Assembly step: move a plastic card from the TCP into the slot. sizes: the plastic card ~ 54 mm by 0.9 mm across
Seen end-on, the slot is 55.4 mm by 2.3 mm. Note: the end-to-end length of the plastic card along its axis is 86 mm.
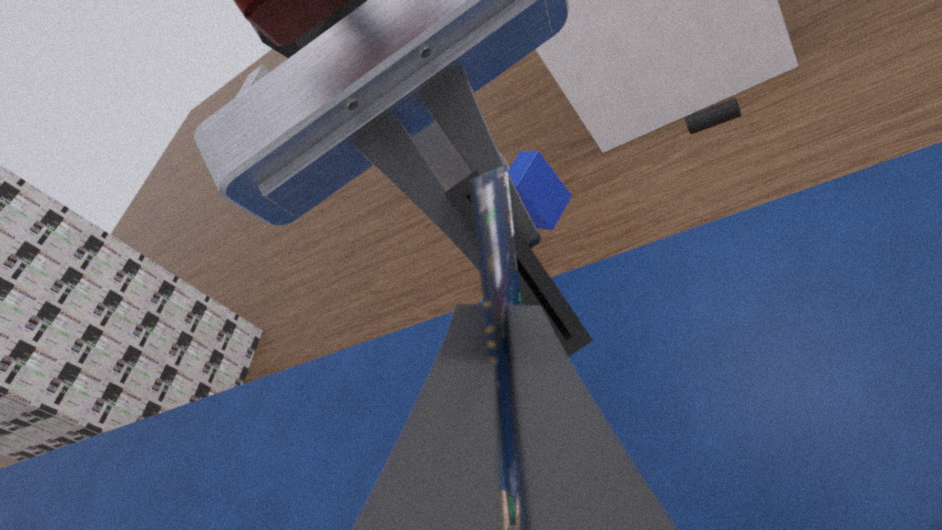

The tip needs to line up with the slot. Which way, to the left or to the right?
right

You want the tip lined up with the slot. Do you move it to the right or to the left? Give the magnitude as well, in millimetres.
right, 2 mm

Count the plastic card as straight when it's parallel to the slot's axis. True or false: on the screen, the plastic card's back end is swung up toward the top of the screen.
False

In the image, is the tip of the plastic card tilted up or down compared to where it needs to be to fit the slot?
up

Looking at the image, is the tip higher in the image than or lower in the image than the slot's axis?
higher

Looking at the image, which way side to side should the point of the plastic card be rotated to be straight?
Left

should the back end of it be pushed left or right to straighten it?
right

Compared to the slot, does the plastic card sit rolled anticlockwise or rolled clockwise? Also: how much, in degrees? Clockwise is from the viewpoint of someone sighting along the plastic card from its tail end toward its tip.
clockwise, 28°

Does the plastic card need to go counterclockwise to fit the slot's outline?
Yes

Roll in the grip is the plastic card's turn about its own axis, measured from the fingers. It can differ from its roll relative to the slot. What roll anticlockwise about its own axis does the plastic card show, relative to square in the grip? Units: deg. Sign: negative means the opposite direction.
8

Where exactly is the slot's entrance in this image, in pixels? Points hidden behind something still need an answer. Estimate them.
[519, 267]

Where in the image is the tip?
[515, 258]

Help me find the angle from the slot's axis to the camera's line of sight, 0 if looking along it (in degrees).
8°

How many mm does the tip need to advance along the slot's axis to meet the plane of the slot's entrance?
Hard to tell from nearly end-on: roughly 2 to 21 mm. A look from the side would settle it.

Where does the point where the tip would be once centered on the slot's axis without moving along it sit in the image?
[523, 271]
